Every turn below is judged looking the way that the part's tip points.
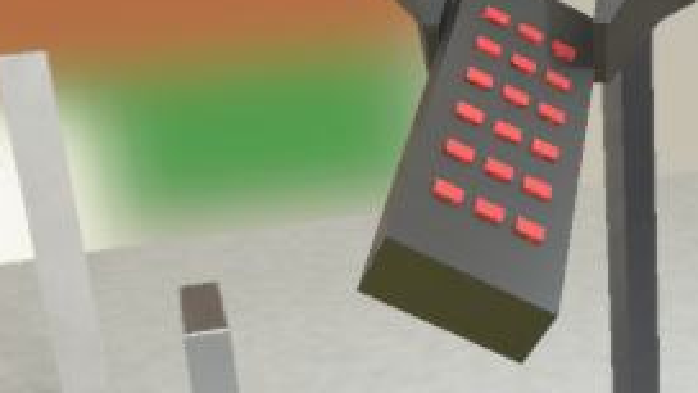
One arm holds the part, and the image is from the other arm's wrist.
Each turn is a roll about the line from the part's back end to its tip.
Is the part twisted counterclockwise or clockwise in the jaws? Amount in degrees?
Counterclockwise, 29°
